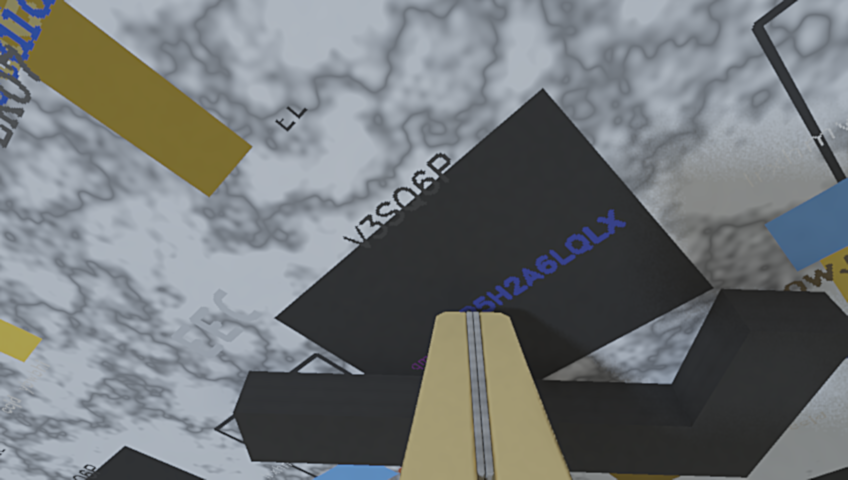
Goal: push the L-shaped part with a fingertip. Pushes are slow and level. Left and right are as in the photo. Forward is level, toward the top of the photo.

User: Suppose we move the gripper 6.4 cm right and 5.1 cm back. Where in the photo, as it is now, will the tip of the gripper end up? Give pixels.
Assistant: (697, 454)

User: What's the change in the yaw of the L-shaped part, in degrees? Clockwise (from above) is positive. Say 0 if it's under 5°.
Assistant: 20

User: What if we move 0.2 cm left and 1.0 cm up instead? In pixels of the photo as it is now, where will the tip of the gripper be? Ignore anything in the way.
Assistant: (462, 356)

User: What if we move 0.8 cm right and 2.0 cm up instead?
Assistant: (524, 399)

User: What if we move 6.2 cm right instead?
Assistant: (772, 323)

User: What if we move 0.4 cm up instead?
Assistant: (473, 332)

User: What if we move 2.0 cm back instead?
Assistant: (466, 378)
